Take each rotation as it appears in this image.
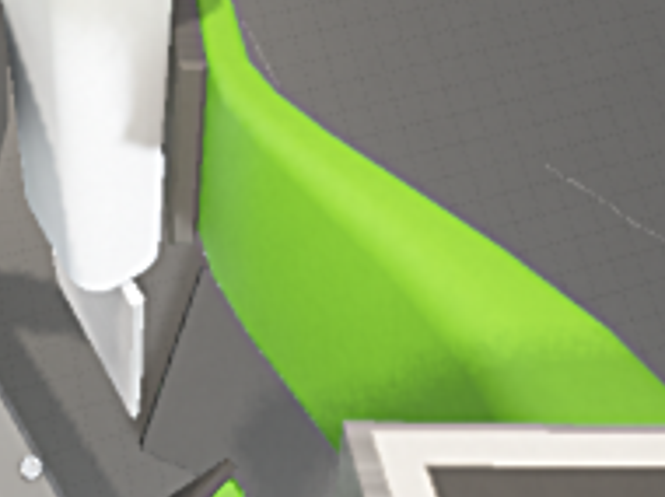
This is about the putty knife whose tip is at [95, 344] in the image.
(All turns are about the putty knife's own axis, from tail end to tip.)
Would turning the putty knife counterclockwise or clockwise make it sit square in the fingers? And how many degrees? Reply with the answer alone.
clockwise, 31°
